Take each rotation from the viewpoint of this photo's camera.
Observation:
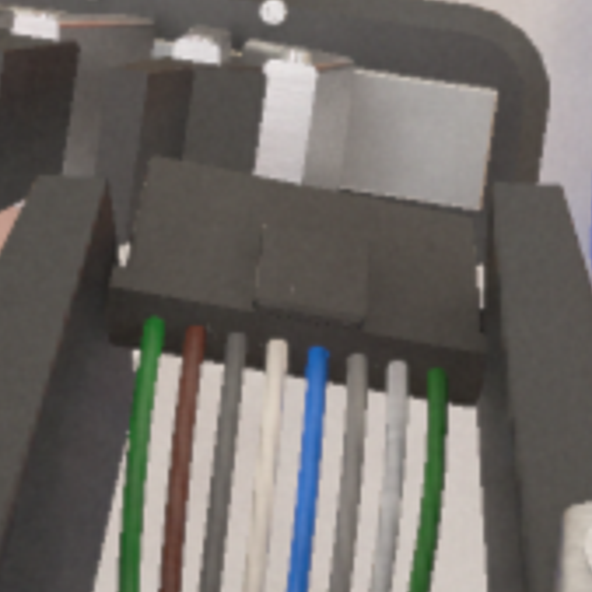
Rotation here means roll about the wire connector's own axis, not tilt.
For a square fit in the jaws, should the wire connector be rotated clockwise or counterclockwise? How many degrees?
Counterclockwise, 14 degrees
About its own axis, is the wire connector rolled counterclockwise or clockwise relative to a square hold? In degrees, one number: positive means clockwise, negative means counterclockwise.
14
